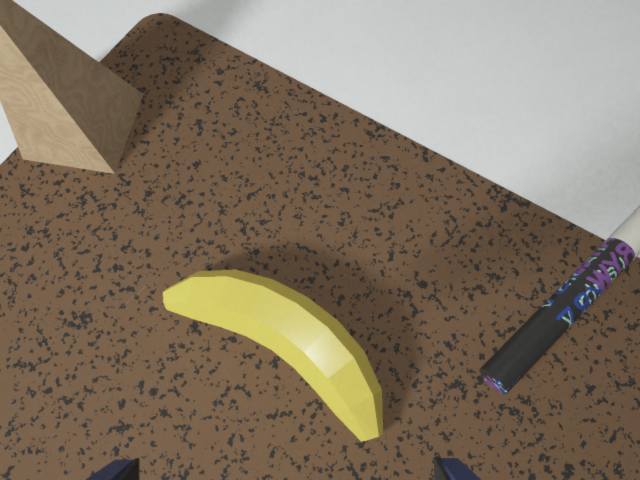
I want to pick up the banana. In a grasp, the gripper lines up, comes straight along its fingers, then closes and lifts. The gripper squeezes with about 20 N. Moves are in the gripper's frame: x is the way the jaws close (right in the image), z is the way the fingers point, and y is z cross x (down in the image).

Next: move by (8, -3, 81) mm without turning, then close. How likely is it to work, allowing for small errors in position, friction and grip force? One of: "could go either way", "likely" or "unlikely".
likely

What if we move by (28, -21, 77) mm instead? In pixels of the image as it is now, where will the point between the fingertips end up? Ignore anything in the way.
(356, 345)

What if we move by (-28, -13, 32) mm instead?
(218, 393)

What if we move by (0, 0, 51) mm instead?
(295, 409)

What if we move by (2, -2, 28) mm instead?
(297, 424)
